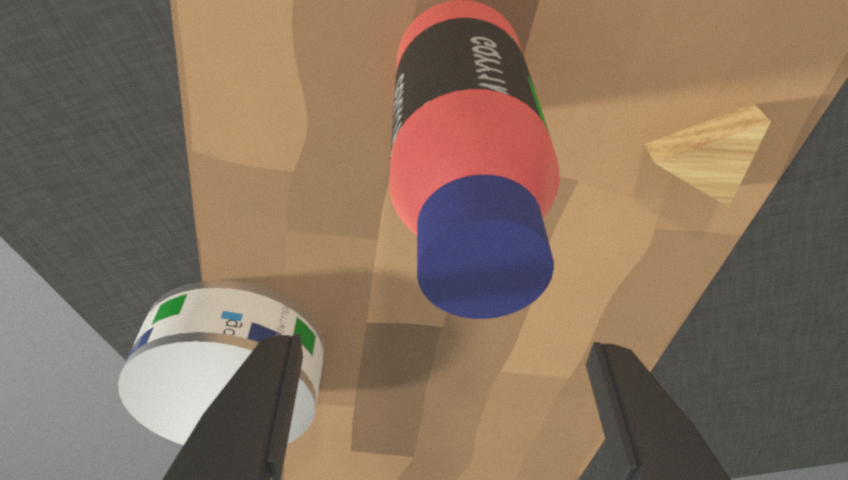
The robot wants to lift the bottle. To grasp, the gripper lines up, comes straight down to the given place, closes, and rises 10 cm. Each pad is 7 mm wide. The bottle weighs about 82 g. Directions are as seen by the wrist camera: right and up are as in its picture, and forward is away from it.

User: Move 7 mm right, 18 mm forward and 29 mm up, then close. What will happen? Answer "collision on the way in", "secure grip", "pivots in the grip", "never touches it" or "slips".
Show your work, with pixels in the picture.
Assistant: Open fingertips: (348, 204) and (597, 213)
Their height above the table: 80 mm
Way in: clear.
The fingers overlap it by 21 mm from their tips.
Width at the pads: 31 mm
Once gripped, the pads press on it about 25° from head-on.
Weight: about 82 g
Center of mass: (467, 132), 1 mm horizontally from the middle of where it's gripped
The pads can hold that.
Answer: secure grip
